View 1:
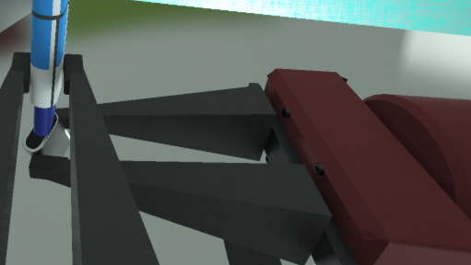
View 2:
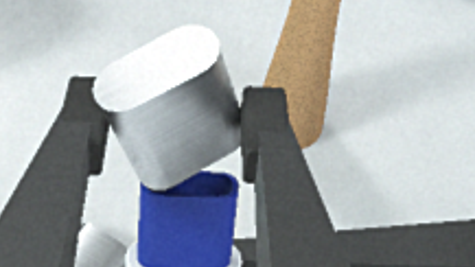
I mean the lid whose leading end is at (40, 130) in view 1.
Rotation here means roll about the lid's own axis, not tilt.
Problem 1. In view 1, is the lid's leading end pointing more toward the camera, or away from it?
Toward
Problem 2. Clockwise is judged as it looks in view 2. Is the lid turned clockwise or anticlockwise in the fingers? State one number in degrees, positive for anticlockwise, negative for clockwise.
+27
